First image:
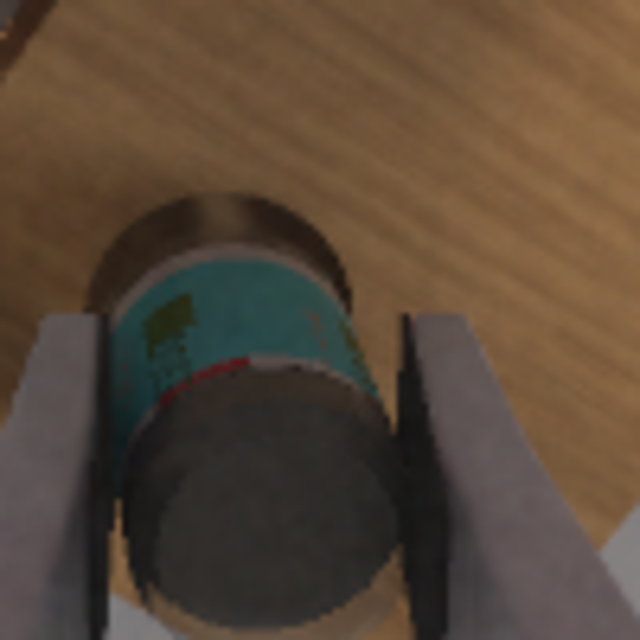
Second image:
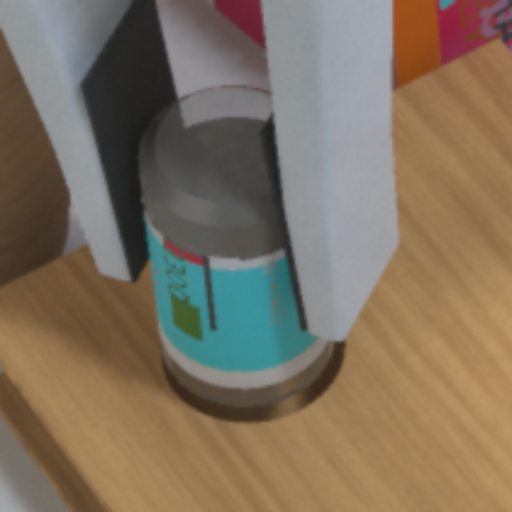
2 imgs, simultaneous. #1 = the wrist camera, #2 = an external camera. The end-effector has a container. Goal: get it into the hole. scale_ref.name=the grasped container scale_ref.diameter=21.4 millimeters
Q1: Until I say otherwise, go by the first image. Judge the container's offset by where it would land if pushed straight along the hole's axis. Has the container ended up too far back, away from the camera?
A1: Yes
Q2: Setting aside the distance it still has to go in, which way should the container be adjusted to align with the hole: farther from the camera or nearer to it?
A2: Nearer
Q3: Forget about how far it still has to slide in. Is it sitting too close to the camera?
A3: No
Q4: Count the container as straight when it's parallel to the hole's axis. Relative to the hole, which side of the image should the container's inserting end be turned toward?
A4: Right
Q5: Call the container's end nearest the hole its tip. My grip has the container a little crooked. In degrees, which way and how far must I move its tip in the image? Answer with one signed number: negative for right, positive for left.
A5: -2.7°
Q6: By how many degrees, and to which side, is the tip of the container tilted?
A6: 2.7° to the left
